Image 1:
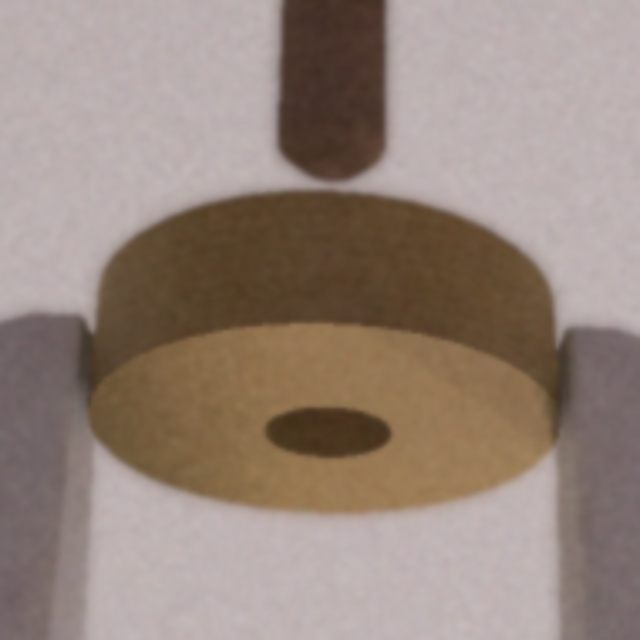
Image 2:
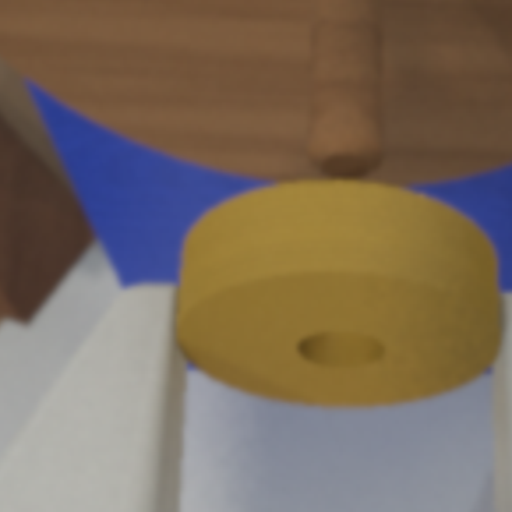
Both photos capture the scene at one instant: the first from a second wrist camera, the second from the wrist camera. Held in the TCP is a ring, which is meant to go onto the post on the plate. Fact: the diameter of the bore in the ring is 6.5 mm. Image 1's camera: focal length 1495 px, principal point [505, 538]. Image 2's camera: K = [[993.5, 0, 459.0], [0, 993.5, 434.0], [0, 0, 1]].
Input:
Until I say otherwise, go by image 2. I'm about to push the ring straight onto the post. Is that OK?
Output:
Yes. It's lined up and straight, so slide it straight on.
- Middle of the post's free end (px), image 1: [331, 163]
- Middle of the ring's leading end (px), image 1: [330, 310]
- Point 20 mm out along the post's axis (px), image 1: [324, 505]
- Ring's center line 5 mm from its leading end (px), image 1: [328, 397]
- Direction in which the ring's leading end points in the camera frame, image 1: [-0.02, -0.94, 0.34]
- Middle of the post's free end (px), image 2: [345, 167]
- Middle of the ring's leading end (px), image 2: [342, 266]
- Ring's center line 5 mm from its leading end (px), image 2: [341, 325]
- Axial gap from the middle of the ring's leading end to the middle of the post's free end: 9.0 mm
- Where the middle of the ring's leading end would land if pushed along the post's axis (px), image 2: [344, 167]
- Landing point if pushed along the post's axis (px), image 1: [333, 164]
